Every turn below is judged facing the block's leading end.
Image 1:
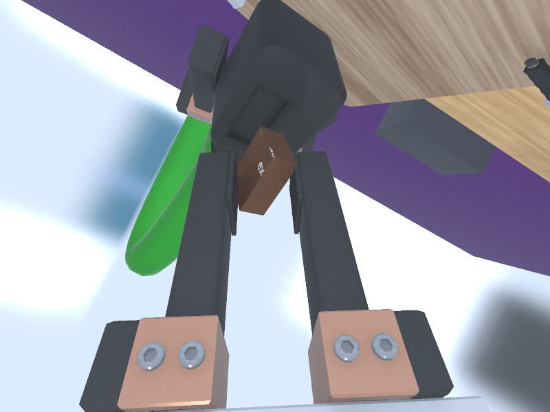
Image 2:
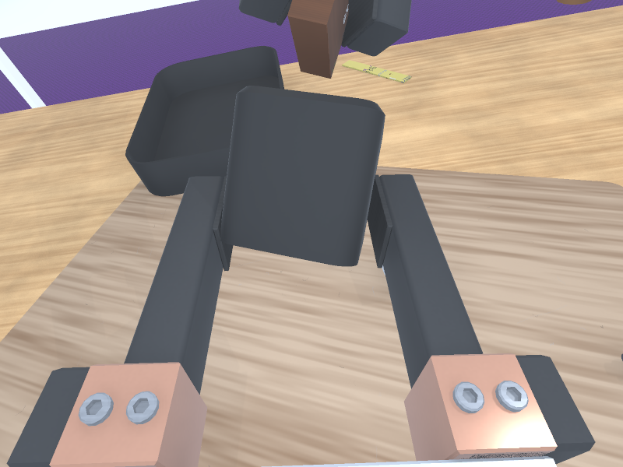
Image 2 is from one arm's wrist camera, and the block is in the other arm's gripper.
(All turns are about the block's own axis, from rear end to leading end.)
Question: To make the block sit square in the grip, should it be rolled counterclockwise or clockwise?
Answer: clockwise
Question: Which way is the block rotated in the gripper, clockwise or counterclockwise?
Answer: counterclockwise
